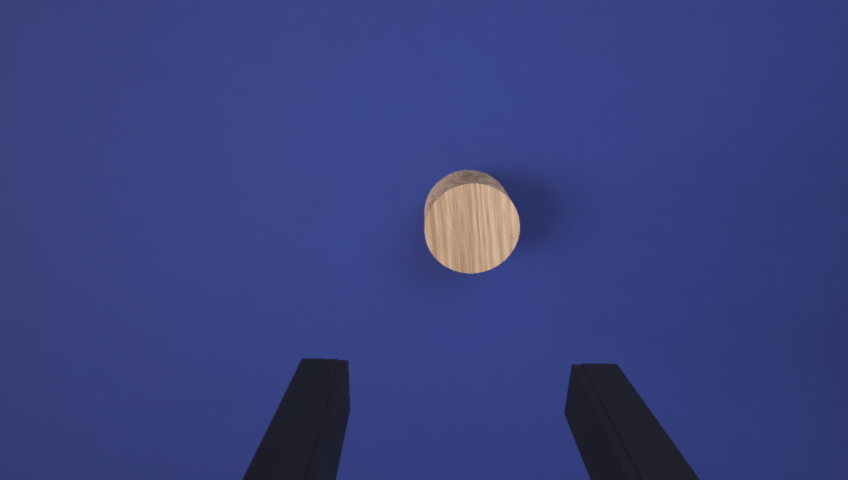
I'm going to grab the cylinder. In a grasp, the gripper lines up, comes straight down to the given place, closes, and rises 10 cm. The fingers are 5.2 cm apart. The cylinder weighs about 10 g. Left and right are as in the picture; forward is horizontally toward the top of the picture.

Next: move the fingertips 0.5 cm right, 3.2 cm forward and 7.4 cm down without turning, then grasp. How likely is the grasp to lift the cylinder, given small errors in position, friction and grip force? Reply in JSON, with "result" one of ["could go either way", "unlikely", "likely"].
{"result": "could go either way"}
